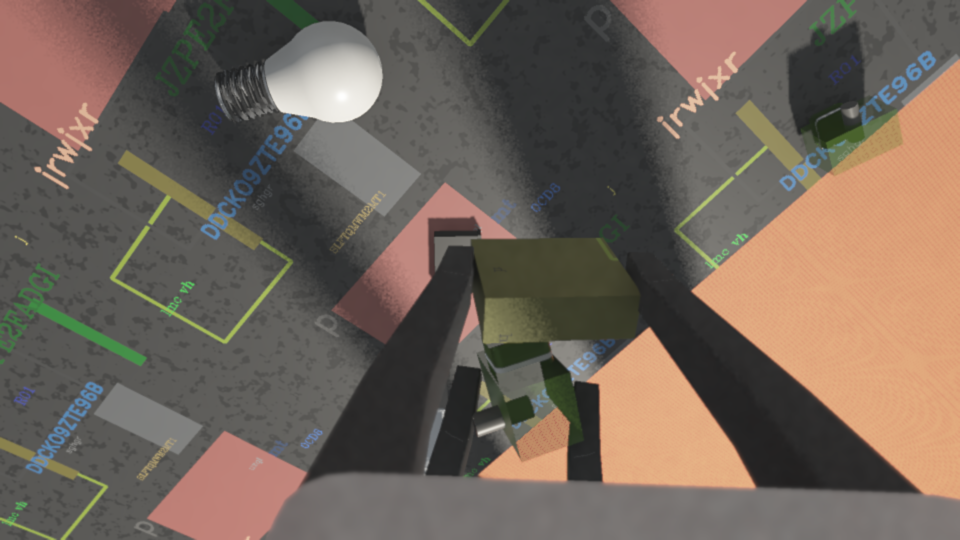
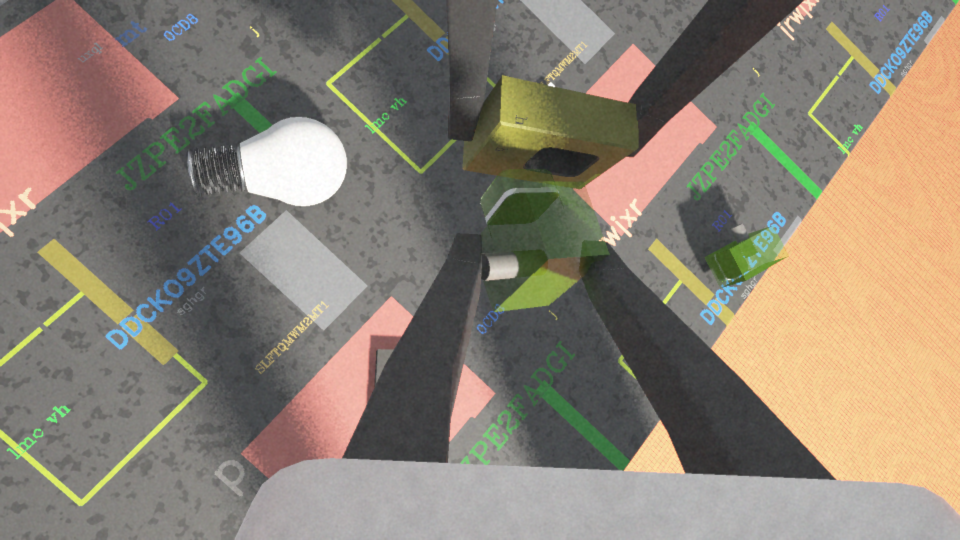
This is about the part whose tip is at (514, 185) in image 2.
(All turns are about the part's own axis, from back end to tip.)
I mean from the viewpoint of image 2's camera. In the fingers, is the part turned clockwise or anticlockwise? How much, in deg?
Clockwise, 22°
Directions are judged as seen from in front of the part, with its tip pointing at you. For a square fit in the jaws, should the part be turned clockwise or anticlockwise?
Clockwise
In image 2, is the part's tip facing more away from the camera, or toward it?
Away
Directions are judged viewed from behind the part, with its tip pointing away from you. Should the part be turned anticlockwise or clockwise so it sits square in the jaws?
Anticlockwise
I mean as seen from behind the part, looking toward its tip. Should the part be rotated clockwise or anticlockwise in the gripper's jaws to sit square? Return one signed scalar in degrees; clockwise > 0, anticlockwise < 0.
-22
